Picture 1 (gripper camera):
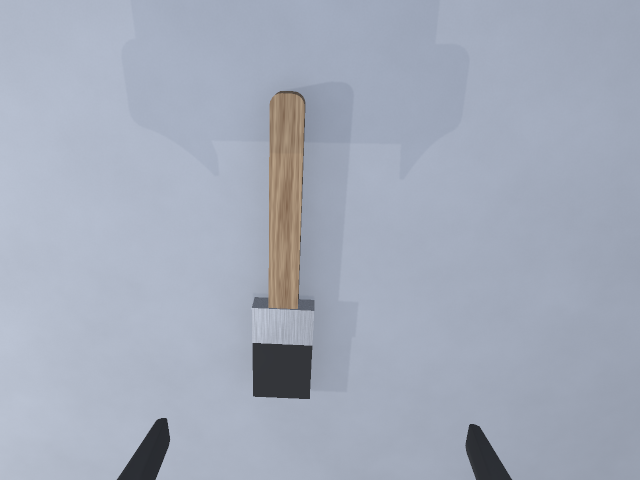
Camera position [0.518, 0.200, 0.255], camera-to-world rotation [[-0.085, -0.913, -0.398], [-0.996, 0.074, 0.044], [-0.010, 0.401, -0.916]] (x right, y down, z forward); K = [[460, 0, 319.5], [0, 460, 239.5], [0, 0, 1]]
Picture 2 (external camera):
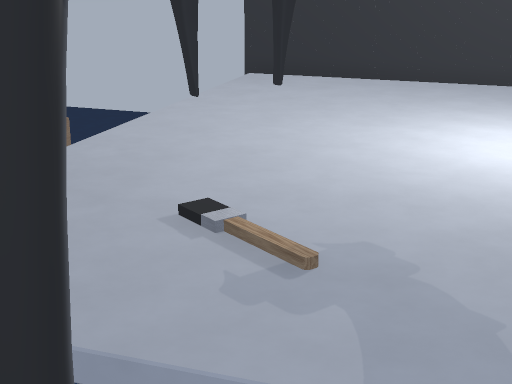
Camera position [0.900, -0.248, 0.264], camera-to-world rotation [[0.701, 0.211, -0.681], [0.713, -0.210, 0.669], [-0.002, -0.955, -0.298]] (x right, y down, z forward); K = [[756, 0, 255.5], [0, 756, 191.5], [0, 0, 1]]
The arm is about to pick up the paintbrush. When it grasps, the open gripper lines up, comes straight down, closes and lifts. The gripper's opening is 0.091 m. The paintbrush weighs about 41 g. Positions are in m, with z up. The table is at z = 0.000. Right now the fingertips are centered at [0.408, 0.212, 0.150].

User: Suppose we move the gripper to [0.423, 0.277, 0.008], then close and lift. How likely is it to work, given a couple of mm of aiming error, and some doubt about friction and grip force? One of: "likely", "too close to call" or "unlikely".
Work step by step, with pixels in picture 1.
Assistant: Open fingertips: [129, 227] and [285, 230]
Their height above the table: 0.008 m
Way in: a finger hits the paintbrush at [285, 239].
Answer: unlikely

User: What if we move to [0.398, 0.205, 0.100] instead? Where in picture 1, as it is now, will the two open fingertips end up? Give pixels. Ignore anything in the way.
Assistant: [226, 352] and [447, 356]

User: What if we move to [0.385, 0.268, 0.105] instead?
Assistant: [81, 394] and [298, 399]
